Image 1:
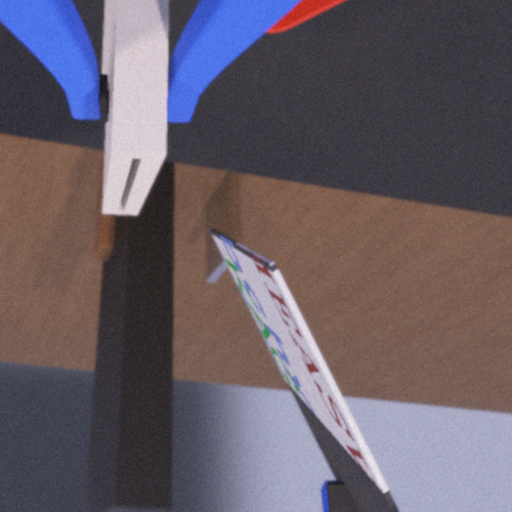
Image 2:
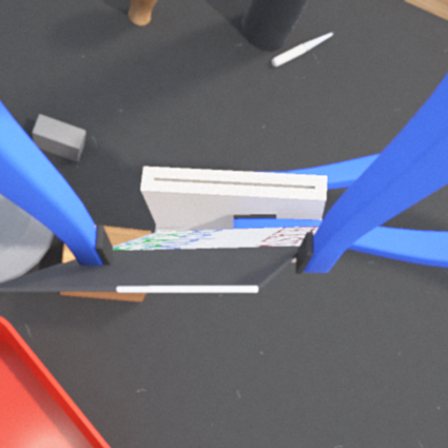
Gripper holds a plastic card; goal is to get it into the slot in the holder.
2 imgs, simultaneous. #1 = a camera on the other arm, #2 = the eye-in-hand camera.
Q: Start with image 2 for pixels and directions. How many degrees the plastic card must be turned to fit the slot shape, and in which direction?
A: 4° clockwise

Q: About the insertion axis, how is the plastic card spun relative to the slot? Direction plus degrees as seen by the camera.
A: CCW 4°

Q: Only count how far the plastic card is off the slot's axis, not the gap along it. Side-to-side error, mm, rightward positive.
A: 0.7 mm

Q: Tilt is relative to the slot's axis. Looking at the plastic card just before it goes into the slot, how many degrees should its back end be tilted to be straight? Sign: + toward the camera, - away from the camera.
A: -28°

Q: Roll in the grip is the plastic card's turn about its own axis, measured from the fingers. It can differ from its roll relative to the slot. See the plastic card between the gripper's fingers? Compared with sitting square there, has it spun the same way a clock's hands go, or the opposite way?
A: It has spun the opposite way to a clock's hands, by 6°.

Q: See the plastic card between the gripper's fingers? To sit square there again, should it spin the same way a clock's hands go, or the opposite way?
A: It should spin the same way as a clock's hands, by 6°.

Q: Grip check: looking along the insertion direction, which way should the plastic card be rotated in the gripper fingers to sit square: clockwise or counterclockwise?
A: Clockwise

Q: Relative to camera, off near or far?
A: Near

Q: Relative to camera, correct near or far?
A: Far

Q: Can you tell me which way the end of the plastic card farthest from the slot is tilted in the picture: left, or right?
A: Left

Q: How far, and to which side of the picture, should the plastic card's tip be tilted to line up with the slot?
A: 16° to the left

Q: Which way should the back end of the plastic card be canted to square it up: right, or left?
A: It should be canted right.
